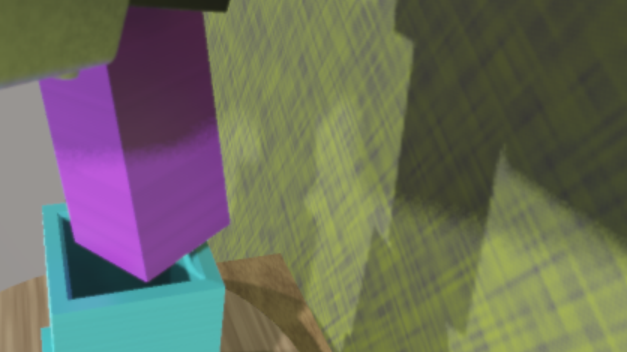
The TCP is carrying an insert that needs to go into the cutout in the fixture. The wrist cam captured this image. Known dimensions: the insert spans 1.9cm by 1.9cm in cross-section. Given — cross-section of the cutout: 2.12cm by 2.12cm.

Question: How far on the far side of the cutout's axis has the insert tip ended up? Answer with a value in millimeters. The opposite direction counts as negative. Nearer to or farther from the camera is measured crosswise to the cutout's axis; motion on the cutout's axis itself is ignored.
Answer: -2.8
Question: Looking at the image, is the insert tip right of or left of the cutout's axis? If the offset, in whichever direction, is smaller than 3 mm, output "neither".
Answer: right
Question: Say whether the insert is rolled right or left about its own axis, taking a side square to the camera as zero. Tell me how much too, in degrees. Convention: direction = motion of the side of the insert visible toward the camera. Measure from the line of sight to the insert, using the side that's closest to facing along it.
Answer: right, 36°
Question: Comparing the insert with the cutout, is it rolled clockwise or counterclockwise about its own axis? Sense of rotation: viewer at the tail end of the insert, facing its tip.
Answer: counterclockwise
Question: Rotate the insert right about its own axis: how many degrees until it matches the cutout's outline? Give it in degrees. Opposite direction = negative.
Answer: -31
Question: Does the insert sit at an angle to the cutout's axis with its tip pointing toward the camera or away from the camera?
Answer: toward
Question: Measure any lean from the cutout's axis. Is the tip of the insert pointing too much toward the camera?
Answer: Yes
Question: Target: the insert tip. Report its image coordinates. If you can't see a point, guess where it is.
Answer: (153, 234)
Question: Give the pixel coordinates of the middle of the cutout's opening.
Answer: (127, 243)
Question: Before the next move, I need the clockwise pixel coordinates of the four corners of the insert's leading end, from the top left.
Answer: (75, 243), (157, 194), (230, 225), (147, 284)
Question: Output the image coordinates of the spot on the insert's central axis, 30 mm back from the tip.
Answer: (124, 72)
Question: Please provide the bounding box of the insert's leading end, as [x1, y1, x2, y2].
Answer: [75, 194, 230, 284]
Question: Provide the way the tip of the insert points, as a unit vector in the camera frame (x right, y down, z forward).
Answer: [0.11, 0.92, 0.37]
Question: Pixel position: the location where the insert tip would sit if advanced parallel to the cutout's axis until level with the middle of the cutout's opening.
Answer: (152, 254)
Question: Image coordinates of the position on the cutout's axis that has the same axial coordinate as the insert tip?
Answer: (127, 224)
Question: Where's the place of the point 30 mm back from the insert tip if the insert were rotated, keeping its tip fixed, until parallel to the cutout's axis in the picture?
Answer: (156, 79)
